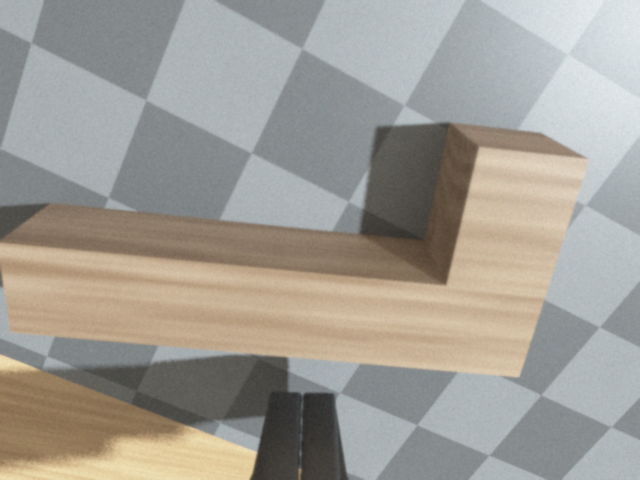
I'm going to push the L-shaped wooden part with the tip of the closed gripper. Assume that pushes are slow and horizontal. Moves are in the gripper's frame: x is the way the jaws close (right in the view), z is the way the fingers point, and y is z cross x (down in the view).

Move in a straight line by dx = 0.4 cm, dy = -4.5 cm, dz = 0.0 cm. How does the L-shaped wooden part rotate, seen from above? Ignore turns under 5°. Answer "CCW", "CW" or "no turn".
no turn

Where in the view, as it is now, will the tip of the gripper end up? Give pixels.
(322, 281)

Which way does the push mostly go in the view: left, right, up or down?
up

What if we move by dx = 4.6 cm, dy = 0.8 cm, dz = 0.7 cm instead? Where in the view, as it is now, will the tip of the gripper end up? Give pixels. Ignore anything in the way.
(454, 432)
